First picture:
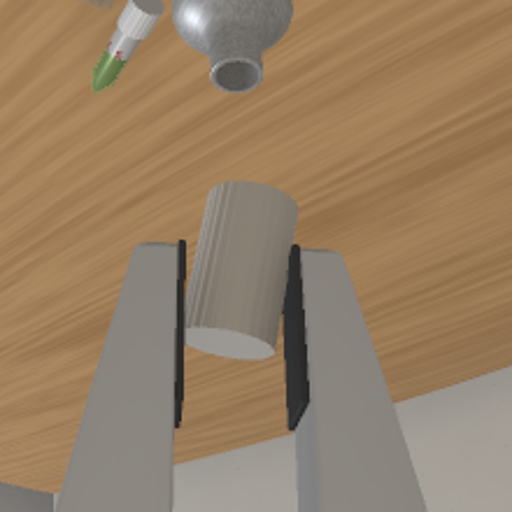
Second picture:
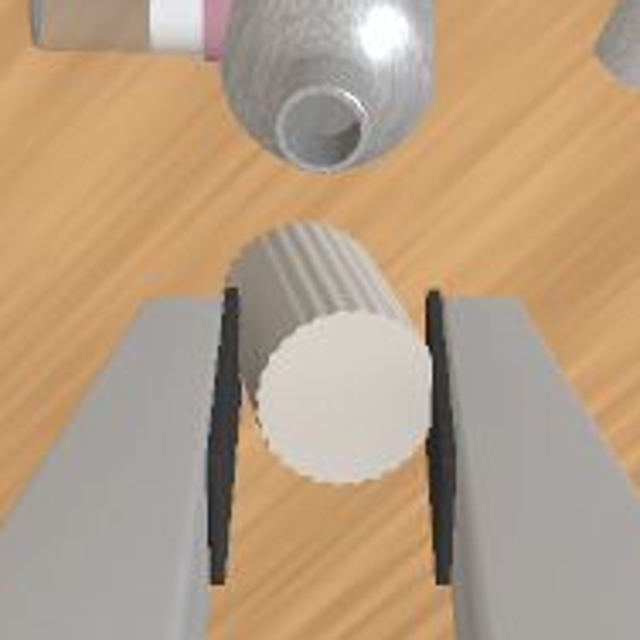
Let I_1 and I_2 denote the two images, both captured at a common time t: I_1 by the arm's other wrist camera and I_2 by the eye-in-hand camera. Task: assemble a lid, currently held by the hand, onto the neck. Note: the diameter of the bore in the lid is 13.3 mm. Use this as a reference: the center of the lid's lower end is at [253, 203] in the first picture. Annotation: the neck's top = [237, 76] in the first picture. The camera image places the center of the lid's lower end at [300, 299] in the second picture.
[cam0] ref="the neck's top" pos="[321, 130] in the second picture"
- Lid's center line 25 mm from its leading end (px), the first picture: [228, 331]
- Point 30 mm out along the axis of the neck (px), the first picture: [244, 187]
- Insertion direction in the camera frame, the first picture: [-0.03, -0.86, 0.51]
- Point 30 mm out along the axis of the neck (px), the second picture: [311, 239]
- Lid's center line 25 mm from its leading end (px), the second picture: [344, 388]
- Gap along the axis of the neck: 36.3 mm
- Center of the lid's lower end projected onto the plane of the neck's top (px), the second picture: [314, 159]
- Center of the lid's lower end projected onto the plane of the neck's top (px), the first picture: [243, 64]
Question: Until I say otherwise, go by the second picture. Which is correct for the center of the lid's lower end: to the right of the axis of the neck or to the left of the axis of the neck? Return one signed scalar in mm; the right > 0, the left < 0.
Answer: -0.6
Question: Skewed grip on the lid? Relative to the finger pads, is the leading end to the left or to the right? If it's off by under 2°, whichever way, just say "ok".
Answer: Left
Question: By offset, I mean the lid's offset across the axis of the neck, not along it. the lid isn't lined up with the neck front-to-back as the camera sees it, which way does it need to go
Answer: forward, toward the camera
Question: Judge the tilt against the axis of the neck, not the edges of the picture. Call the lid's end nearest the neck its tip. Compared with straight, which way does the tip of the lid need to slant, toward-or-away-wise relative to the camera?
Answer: Toward the camera
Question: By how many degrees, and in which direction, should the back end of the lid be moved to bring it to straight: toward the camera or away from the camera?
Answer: 10°, away from the camera
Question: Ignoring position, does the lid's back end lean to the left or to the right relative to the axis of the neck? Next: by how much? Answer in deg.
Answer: Right, 11°
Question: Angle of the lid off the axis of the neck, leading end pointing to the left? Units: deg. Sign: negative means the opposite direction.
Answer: 11
